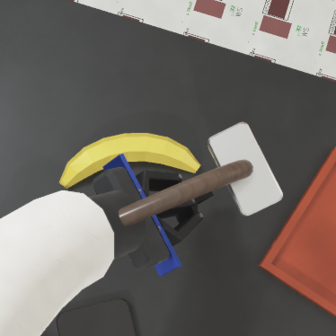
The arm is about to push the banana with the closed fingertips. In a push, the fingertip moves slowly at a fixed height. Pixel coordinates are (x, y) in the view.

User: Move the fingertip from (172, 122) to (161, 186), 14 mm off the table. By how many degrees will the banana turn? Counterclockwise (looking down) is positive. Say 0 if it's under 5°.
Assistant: -48
